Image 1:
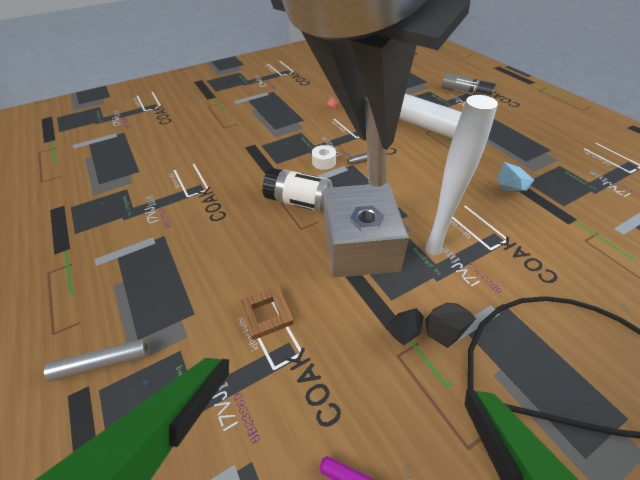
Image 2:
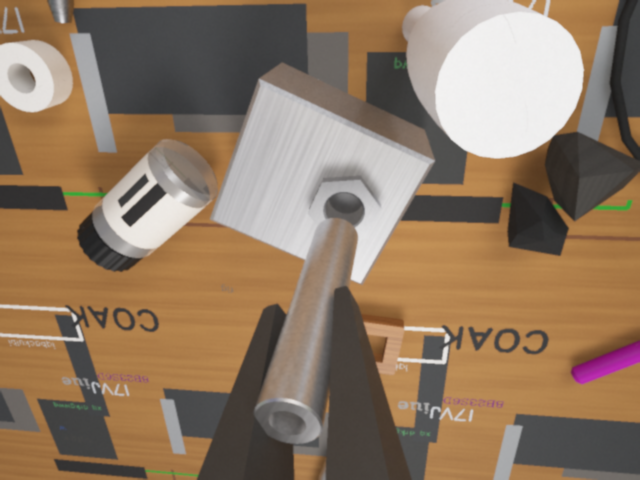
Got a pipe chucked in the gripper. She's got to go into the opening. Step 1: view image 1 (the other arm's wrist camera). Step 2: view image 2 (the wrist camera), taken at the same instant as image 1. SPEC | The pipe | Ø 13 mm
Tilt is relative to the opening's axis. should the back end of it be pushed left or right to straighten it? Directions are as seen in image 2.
right
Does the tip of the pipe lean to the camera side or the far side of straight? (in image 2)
It leans to the camera side, by 6°.
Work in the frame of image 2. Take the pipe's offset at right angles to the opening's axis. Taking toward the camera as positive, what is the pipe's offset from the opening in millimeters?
6.1 mm
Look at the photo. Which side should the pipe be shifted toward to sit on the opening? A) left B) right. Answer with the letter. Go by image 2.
B
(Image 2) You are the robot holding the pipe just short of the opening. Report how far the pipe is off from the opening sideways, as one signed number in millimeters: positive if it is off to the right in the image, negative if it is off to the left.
-1.1 mm
